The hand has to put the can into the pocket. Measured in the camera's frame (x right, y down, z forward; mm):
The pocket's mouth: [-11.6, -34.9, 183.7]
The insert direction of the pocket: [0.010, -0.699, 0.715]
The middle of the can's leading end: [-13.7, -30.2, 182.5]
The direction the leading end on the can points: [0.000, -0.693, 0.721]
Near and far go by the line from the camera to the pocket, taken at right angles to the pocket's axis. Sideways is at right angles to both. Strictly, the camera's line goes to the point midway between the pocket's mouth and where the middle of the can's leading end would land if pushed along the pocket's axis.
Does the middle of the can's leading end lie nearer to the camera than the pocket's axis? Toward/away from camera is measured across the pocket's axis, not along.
No
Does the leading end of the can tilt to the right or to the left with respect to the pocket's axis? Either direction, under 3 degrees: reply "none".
none
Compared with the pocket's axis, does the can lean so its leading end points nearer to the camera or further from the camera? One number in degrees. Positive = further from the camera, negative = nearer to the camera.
1
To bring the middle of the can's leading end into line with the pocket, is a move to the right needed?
Yes
